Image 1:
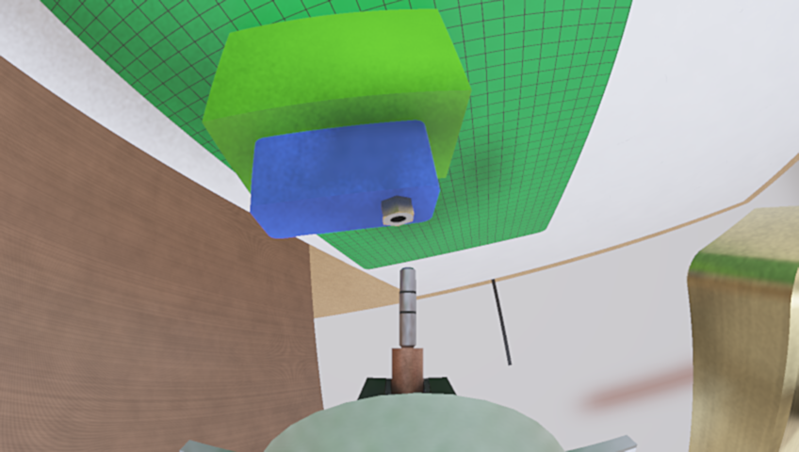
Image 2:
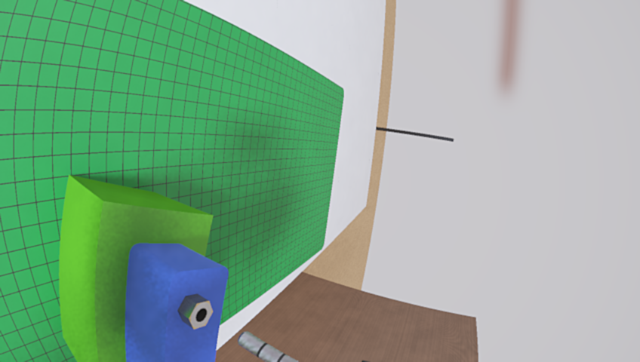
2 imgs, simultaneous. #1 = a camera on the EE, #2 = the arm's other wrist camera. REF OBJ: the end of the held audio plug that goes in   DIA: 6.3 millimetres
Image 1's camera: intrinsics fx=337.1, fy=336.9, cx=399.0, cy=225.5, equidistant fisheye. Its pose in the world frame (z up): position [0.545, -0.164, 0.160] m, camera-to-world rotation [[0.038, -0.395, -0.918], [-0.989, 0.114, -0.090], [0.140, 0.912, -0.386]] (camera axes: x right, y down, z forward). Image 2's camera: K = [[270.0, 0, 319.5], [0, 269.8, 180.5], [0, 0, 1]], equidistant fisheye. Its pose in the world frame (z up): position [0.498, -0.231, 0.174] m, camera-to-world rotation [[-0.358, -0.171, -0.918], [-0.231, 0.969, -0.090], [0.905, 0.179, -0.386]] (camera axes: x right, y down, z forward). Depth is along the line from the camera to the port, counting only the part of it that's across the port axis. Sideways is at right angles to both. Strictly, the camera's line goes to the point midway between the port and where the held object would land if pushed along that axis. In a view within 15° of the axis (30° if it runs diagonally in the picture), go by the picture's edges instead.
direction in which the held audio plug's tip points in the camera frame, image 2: [-0.88, -0.33, 0.35]
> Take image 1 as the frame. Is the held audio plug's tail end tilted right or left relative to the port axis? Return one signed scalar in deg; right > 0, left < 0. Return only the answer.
-8.7
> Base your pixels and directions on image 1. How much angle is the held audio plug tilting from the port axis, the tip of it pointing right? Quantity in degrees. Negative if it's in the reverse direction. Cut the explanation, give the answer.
8.7
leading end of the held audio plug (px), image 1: [407, 268]
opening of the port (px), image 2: [201, 315]
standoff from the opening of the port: 21 mm
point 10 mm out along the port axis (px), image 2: [219, 326]
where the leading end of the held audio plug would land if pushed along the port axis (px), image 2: [202, 313]
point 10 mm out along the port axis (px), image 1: [401, 242]
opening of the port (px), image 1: [398, 219]
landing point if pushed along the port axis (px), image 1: [400, 219]
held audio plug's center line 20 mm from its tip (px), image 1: [407, 320]
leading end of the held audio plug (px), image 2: [241, 336]
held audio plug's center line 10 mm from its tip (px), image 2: [263, 351]
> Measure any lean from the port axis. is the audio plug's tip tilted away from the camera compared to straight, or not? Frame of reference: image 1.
no
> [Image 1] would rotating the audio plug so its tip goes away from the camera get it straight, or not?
yes
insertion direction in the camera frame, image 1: [-0.14, -0.91, 0.39]
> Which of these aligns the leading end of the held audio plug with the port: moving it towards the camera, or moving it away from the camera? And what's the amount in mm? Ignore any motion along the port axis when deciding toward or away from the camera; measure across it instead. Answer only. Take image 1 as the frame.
0 mm
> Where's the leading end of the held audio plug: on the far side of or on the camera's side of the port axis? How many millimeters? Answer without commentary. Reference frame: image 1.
0 mm
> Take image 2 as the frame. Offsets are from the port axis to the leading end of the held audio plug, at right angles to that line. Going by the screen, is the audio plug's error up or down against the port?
The error is up on the screen.
